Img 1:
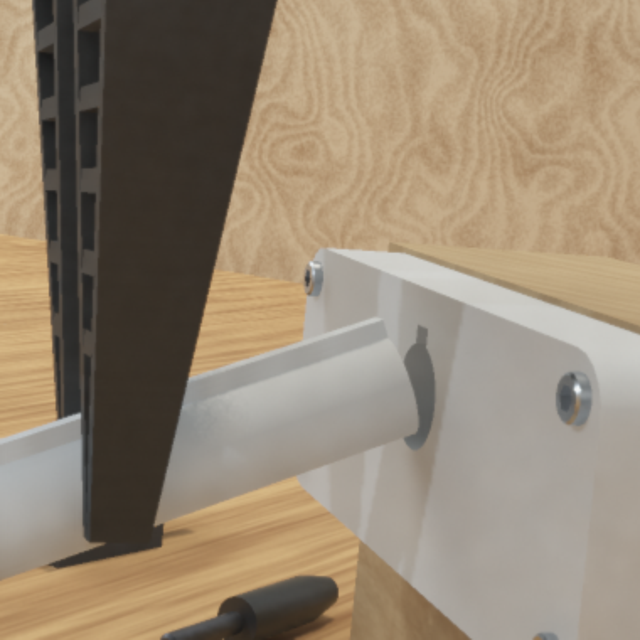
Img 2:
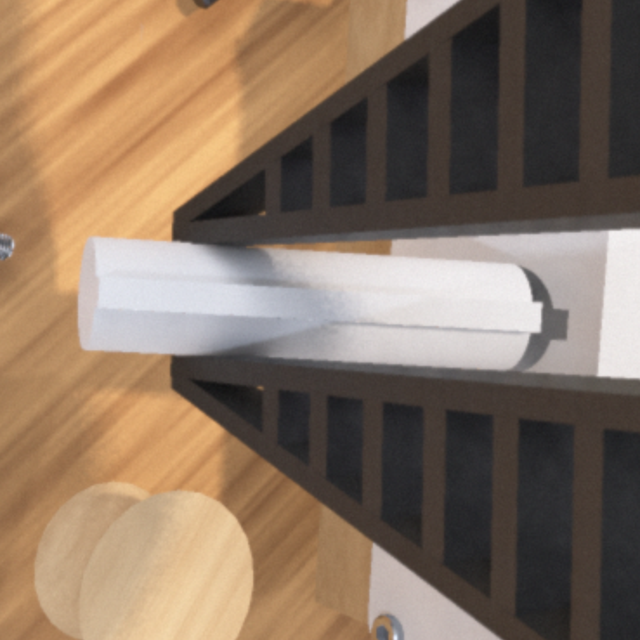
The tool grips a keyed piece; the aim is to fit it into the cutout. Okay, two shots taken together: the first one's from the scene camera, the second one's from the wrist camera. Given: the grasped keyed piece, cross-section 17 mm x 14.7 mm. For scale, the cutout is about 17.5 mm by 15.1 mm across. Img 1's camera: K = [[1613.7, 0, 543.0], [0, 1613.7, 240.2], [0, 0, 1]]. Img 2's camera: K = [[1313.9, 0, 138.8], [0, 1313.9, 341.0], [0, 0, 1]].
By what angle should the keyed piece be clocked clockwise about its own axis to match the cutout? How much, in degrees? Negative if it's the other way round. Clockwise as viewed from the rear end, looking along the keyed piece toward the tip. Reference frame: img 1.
4
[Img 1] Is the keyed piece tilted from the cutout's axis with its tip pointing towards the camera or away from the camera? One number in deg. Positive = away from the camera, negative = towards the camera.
-5
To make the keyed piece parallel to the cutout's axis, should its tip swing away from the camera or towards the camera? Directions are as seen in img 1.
Away
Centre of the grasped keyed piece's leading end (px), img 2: (506, 317)
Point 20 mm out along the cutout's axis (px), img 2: (405, 319)
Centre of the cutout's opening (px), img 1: (415, 396)
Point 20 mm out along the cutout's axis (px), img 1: (277, 392)
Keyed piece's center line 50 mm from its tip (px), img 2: (152, 296)
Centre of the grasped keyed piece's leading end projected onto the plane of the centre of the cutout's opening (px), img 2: (520, 317)
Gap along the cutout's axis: 2.7 mm
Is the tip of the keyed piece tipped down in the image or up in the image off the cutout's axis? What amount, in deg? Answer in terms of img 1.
Up, 20°
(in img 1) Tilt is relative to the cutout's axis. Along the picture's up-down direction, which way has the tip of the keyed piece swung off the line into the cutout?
Upward
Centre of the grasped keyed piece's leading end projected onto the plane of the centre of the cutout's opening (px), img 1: (415, 384)
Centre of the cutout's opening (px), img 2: (511, 319)
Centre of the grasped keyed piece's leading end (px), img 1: (397, 384)
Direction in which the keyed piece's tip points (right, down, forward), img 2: [0.98, 0.05, 0.19]
